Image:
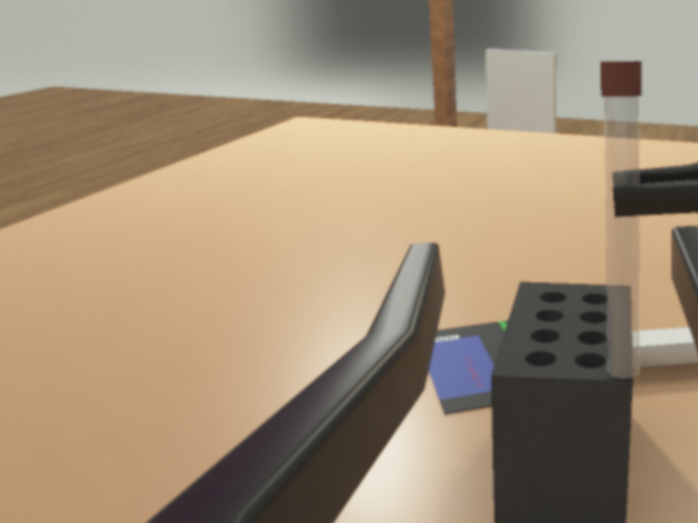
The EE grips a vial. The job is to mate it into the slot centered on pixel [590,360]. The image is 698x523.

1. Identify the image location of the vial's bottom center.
(623, 372)

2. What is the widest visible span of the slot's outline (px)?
32

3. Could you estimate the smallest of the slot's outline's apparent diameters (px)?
16

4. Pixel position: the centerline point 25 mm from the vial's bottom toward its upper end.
(623, 304)

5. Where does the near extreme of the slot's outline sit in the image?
(589, 368)

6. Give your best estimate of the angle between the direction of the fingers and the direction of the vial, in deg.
86

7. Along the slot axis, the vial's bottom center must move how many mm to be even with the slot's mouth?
2 mm

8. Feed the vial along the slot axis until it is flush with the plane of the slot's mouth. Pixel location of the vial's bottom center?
(623, 377)

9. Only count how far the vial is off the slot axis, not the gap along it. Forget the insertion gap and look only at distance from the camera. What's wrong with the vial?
Too close to the camera.

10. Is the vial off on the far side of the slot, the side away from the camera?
No

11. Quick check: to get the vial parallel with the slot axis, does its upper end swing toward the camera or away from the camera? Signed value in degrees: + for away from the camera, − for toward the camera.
-7

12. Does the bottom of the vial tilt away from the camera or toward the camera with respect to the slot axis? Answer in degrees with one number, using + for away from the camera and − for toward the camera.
-7

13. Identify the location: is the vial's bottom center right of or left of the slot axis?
Right

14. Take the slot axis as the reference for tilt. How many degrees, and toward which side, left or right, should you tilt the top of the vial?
3 degrees, right

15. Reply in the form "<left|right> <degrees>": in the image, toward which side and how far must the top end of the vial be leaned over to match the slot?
right 3
